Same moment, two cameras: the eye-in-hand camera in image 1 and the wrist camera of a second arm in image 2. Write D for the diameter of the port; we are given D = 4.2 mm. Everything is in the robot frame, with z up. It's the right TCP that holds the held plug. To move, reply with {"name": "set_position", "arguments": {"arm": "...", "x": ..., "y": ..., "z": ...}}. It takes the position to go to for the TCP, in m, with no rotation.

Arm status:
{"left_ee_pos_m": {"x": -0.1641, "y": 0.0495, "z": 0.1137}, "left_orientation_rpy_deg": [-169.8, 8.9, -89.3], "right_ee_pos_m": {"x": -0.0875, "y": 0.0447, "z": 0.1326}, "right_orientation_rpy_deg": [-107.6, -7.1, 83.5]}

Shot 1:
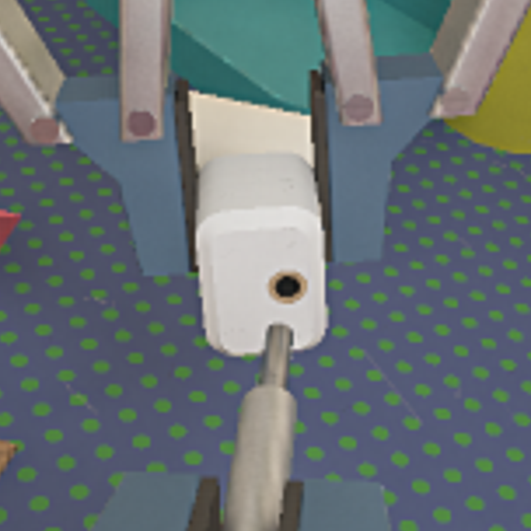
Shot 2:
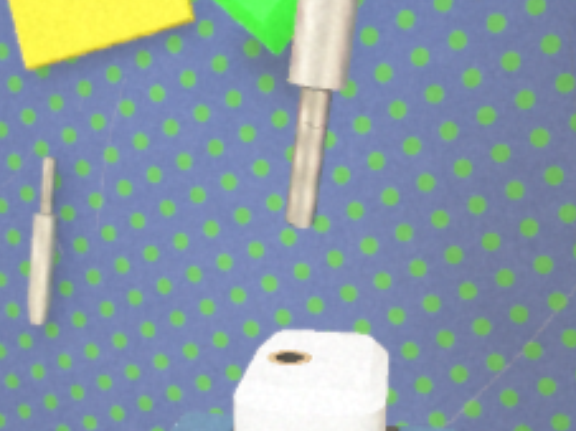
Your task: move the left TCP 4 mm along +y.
{"name": "set_position", "arguments": {"arm": "left", "x": -0.1641, "y": 0.0535, "z": 0.1137}}
